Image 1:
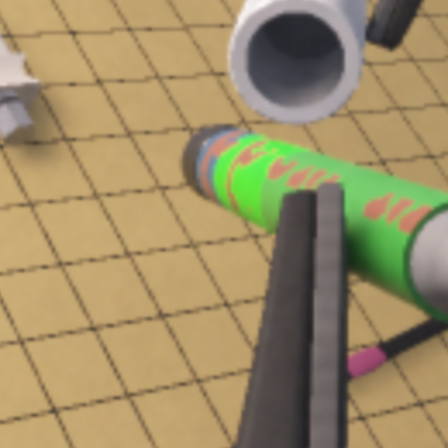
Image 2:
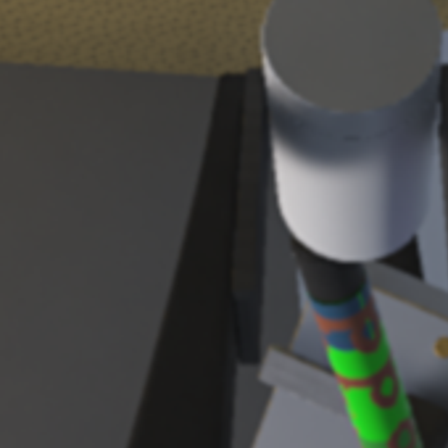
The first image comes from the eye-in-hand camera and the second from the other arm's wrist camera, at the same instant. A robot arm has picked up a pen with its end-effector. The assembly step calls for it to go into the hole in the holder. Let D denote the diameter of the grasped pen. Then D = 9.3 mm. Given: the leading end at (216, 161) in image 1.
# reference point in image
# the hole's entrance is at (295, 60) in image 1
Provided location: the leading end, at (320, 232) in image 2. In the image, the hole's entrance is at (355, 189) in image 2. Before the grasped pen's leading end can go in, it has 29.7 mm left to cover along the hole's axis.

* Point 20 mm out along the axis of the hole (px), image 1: (286, 97)
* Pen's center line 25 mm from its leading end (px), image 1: (263, 181)
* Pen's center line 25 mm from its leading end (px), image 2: (357, 344)
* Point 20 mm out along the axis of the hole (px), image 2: (356, 258)
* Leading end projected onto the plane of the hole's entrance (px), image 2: (313, 130)
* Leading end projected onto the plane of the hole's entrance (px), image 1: (238, 99)

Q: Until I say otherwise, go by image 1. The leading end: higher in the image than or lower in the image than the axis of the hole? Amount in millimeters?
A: 6 mm lower

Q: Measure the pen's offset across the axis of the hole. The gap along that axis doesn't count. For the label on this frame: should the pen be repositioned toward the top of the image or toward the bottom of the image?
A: Top

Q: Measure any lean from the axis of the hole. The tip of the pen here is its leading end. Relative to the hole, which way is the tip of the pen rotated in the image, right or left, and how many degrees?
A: Left, 18 degrees

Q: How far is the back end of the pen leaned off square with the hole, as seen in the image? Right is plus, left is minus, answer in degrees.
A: 18°

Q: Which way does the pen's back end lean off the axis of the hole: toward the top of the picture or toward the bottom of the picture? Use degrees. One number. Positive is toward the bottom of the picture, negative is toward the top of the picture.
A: -11
